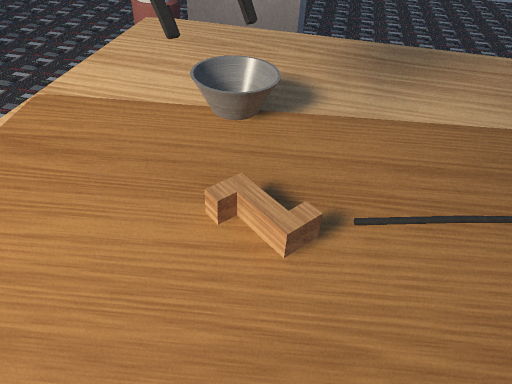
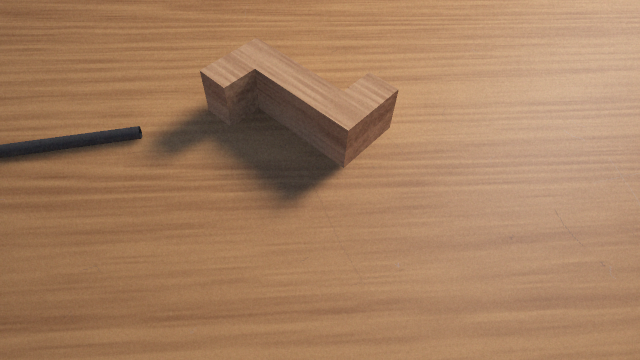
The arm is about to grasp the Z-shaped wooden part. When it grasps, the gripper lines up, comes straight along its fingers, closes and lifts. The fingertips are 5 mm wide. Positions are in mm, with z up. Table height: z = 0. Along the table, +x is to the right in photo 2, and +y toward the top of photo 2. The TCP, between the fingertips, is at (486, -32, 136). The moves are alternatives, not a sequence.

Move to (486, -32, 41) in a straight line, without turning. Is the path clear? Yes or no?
Yes

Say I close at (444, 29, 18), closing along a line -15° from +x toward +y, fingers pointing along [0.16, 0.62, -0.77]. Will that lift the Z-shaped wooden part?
No.

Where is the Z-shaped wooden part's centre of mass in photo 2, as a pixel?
(298, 100)

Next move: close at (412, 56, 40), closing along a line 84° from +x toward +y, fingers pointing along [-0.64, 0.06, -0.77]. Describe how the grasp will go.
The fingers miss it, and close on air.

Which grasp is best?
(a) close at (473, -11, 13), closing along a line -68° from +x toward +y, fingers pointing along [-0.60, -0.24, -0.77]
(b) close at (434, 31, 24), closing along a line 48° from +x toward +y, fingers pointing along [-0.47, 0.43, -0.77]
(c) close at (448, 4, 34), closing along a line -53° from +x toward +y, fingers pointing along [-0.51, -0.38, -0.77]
(b)

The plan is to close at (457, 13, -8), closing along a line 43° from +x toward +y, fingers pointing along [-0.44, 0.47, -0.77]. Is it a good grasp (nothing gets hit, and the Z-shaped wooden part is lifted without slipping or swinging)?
No
